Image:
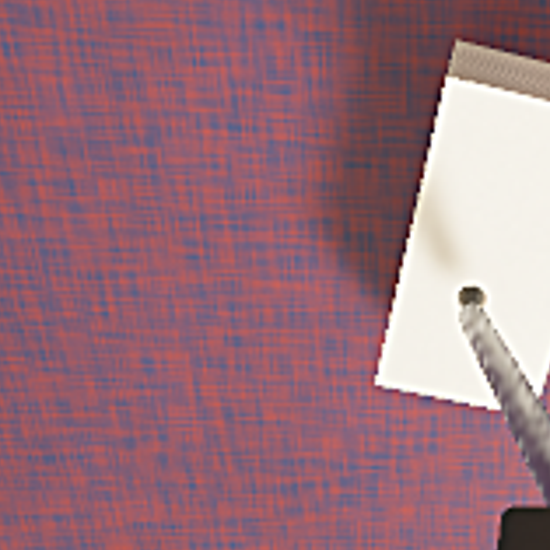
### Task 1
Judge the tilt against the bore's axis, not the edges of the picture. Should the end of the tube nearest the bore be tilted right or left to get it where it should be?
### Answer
right
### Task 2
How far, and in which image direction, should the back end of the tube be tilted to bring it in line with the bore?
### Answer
9° to the left
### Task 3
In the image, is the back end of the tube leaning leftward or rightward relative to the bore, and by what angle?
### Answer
Rightward, 9°
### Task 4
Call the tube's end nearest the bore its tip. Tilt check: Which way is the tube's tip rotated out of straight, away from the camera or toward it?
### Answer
The tip is rotated 21° away from the camera.
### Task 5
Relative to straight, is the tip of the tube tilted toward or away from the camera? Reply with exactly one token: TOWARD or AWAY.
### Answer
AWAY
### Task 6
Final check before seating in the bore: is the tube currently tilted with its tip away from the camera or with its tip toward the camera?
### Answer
It is tilted with its tip 21° away from the camera.
